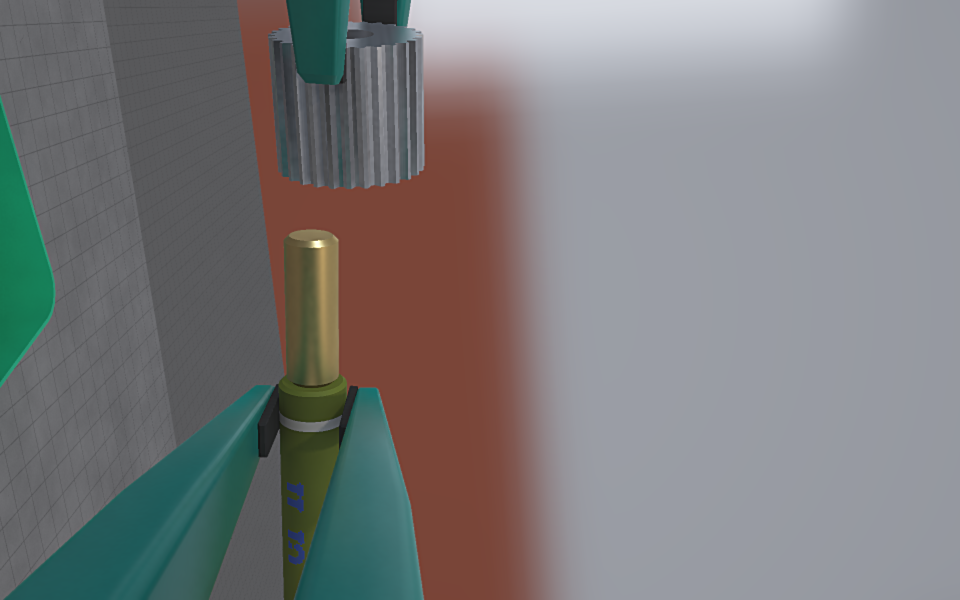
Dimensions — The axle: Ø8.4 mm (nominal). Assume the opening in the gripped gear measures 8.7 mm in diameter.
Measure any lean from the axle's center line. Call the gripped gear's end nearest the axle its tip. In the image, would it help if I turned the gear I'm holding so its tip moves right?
No

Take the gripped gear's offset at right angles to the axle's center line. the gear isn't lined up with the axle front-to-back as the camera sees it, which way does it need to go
forward, toward the camera

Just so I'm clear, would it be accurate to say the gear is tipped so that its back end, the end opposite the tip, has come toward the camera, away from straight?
Yes

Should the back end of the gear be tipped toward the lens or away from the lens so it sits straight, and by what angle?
Away from the lens, 6°

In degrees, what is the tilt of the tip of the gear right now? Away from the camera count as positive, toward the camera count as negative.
+6°

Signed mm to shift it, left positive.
7 mm

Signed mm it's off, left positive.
-7 mm

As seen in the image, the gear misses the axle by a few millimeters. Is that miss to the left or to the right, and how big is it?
To the right, 7 mm
